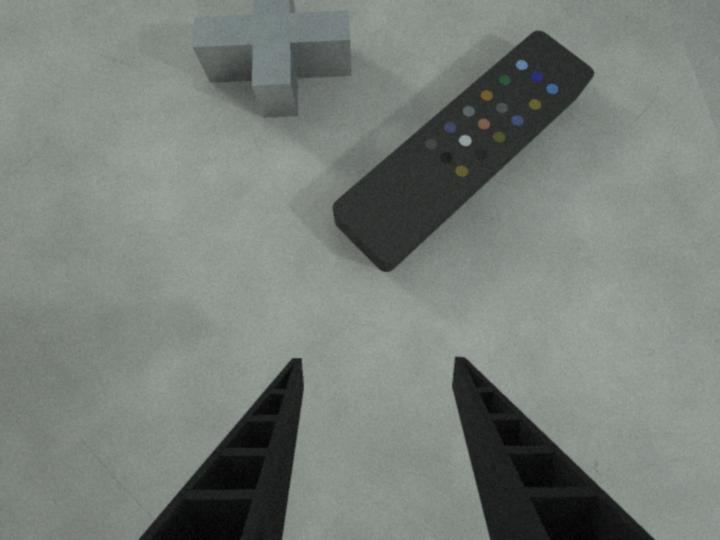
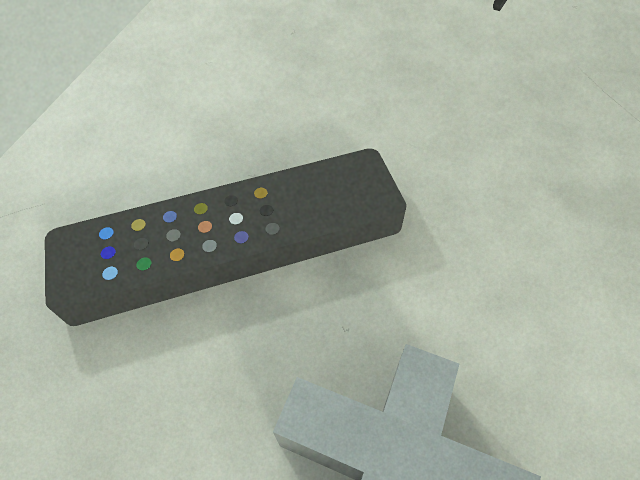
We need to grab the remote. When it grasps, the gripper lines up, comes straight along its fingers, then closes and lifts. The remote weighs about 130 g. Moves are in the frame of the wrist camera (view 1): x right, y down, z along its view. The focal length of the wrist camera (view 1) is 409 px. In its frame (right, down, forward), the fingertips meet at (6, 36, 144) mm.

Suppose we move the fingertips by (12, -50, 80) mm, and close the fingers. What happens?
It slips out of the fingers as they lift.
